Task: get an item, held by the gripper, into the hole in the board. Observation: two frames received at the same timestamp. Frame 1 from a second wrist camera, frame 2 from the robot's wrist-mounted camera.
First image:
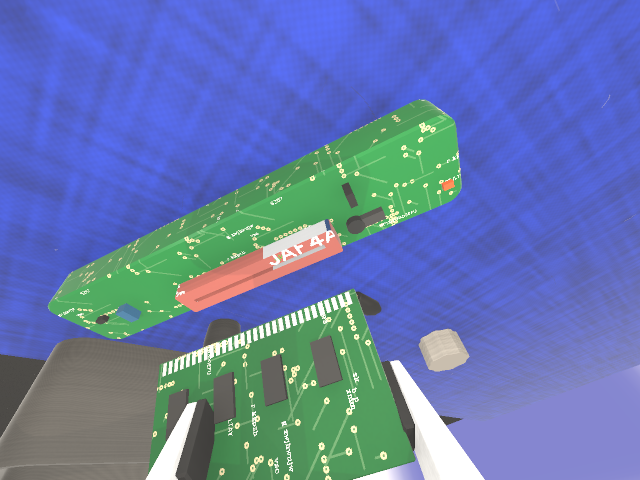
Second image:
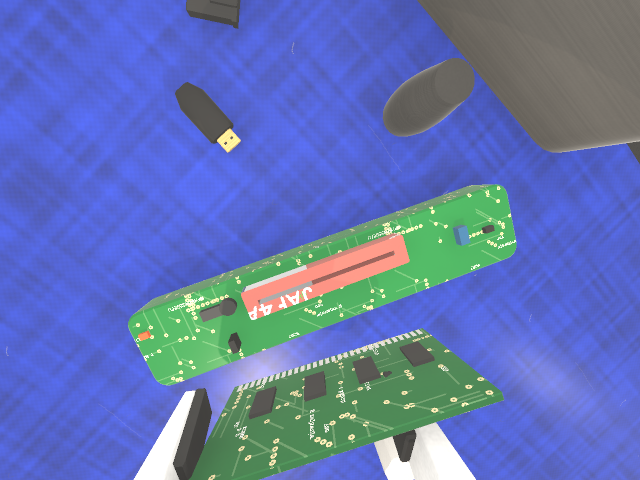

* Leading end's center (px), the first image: (253, 328)
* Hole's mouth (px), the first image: (256, 275)
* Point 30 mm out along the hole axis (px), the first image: (253, 342)
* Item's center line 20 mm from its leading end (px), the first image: (260, 407)
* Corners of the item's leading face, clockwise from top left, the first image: (162, 362), (350, 289), (351, 291), (166, 363)
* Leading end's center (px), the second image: (330, 359)
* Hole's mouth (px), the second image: (327, 277)
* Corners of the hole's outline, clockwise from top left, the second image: (258, 299), (392, 250), (393, 255), (260, 304)
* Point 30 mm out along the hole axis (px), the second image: (341, 304)
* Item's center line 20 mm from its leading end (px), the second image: (335, 394)
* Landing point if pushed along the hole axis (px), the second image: (317, 312)
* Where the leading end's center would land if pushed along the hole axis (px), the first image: (257, 245)
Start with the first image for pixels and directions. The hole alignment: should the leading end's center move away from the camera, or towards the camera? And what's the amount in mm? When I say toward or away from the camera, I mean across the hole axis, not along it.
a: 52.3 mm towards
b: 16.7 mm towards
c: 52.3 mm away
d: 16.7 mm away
d
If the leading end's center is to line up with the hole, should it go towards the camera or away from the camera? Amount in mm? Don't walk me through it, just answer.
16.7 mm away
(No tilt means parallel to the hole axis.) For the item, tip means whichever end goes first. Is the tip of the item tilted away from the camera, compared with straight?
No
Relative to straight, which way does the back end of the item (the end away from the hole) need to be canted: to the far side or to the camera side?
Camera side
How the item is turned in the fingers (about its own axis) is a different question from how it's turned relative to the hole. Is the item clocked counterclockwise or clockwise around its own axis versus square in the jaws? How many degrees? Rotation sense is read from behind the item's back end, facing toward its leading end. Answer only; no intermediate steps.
14 degrees counterclockwise
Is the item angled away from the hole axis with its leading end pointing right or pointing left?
Left
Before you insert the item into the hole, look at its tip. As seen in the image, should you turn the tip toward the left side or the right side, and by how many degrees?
The right side, 8 degrees
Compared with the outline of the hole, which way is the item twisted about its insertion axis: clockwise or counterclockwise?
It's twisted clockwise.
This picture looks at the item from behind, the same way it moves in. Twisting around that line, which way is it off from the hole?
Clockwise.
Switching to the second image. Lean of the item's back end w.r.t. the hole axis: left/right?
Left
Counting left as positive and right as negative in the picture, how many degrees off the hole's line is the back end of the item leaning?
2°
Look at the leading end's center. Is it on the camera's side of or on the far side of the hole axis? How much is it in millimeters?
13.9 mm to the far side
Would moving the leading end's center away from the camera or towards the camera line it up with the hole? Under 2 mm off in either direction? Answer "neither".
Towards
